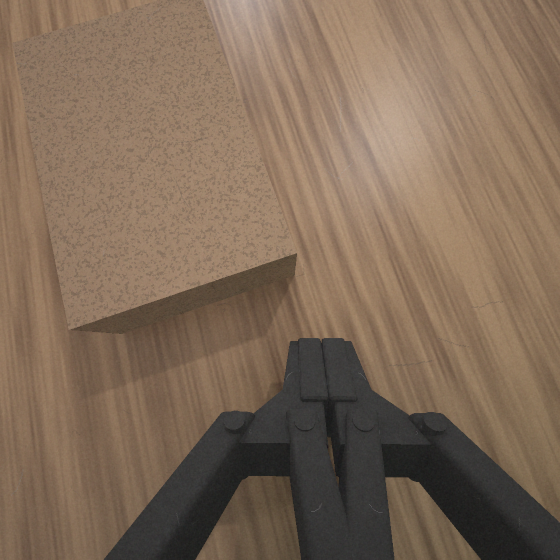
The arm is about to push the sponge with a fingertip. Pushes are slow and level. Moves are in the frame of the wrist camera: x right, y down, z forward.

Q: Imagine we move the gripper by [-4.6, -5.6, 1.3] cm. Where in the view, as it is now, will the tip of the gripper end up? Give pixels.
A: [181, 186]

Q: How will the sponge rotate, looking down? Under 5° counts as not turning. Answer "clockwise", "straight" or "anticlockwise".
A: straight
